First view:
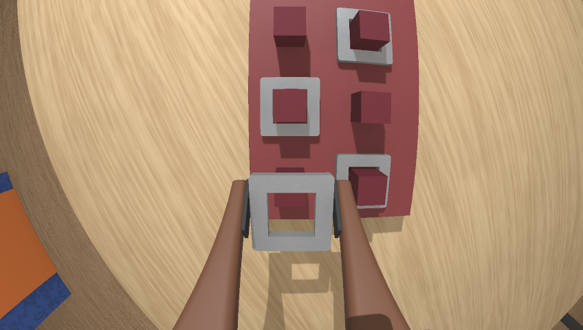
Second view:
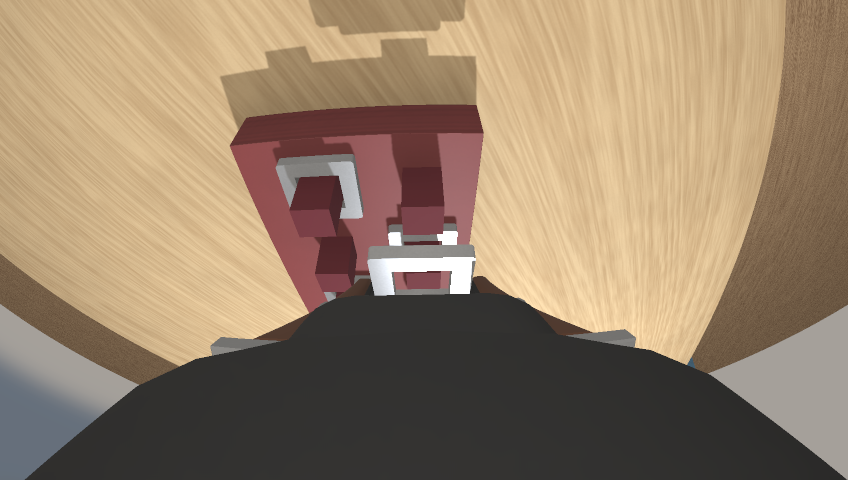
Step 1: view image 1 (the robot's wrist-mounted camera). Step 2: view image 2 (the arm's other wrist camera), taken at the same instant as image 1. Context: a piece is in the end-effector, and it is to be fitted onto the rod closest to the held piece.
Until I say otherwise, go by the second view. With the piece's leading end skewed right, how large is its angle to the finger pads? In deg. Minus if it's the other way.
0
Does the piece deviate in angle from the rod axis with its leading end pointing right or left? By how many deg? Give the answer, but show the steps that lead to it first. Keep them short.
Leading end at [421, 274]
10 mm back along its center line: [422, 300]
If it were straight, that would be at [422, 300]
The difference has a component of 0.1 px left
At about 3.19 px/mm, that's 0.1 / 3.19 = 0.0 mm
Its rear end leans asin(0.0 / 10) = 0° that way
=> 0 degrees
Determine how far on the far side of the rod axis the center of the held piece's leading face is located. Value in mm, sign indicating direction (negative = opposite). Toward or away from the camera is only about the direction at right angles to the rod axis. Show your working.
The second view: leading end at [421, 274], rod at [423, 221]
The first view: leading end at [291, 210], rod at [289, 192]
Let g be the gap along the axis, d the offset away from the second view's camera, and s the offset to the right in the second view
s ≈ -0.8 mm
In the second view it looks 17.4 mm out along the axis: 0.74 g + 0.67 d = 17.4
In the first view it looks 7.5 mm out along the axis: 0.3 g - 0.95 d + 0.02 s = 7.5
Solving: g = 23.9 mm, d = -0.4 mm
=> -0.4
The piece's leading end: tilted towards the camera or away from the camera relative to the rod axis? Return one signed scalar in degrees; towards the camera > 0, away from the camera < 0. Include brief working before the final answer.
Leading end at [421, 274]
10 mm back along its center line: [422, 300]
If it were straight, that would be at [422, 300]
The difference has a component of 0.0 px towards the camera
At about 1.58 px/mm, that's 0.0 / 1.58 = 0.0 mm
Its rear end leans asin(0.0 / 10) = 0° that way
=> 0
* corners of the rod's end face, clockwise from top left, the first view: [273, 176], [305, 176], [305, 206], [274, 206]
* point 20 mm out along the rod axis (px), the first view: [289, 206]
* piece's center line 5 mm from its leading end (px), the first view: [291, 215]
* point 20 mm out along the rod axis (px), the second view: [424, 265]
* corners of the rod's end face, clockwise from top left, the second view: [401, 207], [444, 206], [443, 234], [403, 235]
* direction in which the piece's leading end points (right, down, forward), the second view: [-0.02, -0.77, 0.63]
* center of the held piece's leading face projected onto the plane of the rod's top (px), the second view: [420, 220]
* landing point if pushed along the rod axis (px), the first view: [291, 192]
